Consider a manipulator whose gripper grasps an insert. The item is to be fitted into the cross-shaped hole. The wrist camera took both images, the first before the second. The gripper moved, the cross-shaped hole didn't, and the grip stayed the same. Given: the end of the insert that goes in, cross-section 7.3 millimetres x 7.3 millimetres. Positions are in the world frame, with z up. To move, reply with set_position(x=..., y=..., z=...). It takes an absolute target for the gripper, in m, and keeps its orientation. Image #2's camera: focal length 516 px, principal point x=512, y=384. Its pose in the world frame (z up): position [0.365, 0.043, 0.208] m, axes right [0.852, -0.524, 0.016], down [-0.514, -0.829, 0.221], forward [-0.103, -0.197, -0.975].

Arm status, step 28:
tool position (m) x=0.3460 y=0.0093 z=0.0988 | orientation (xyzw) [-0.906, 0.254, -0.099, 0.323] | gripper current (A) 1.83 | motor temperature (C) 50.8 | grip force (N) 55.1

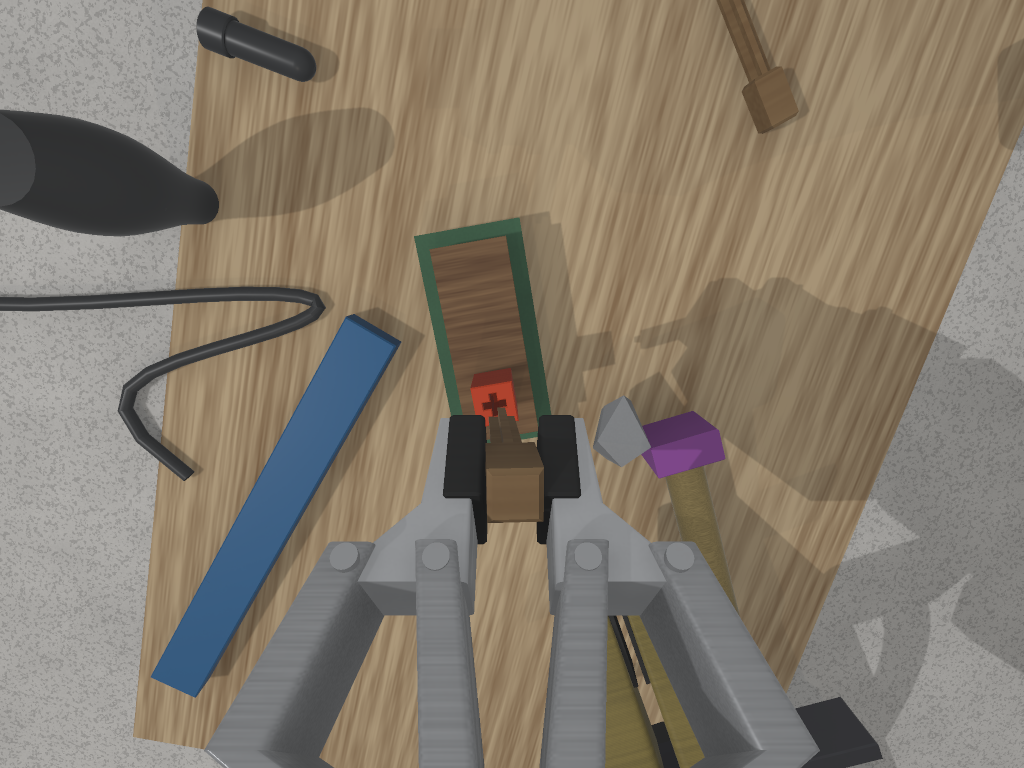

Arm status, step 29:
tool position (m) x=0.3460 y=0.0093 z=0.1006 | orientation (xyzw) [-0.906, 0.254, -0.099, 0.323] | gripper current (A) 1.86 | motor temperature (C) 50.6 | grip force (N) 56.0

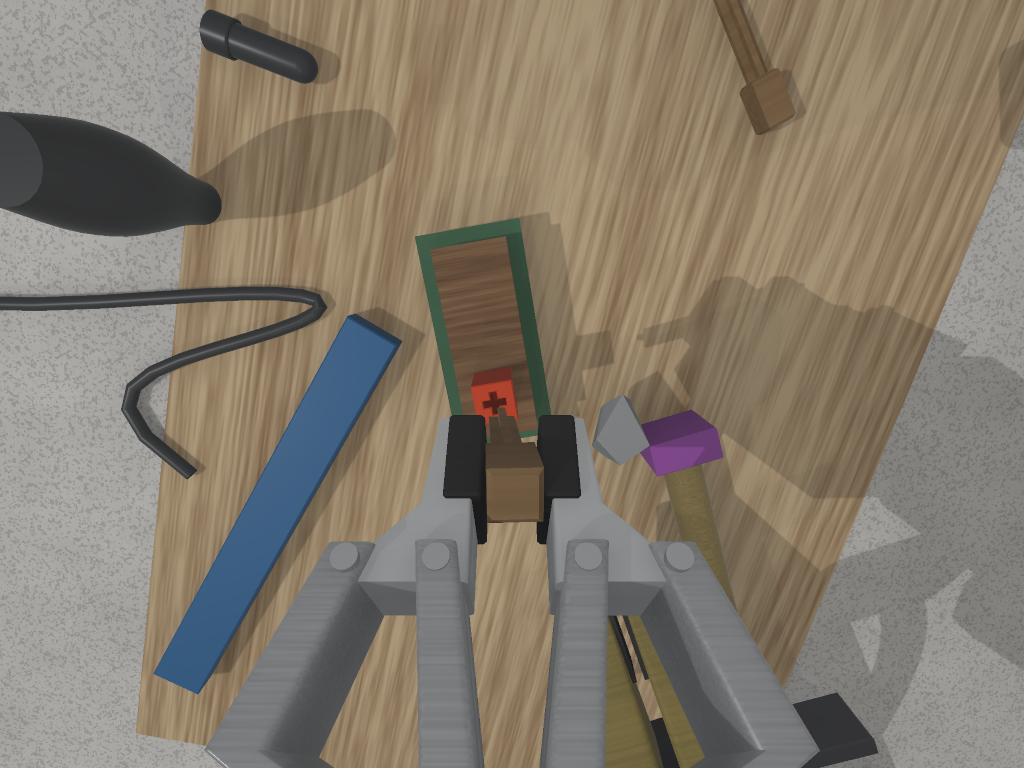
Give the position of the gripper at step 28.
x=0.3460 y=0.0093 z=0.0988
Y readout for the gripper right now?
0.0093
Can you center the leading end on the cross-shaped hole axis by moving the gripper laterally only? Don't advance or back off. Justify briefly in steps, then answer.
Now at x=0.3460 y=0.0093 z=0.1006
Move by x=-0.0020 y=0.0009 z=0.0000
x: 0.3460 - 0.0020 = 0.3440
y: 0.0093 + 0.0009 = 0.0102
z: 0.1006 + 0.0000 = 0.1006
Final answer: set_position(x=0.3440, y=0.0102, z=0.1006)
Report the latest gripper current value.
1.86 A
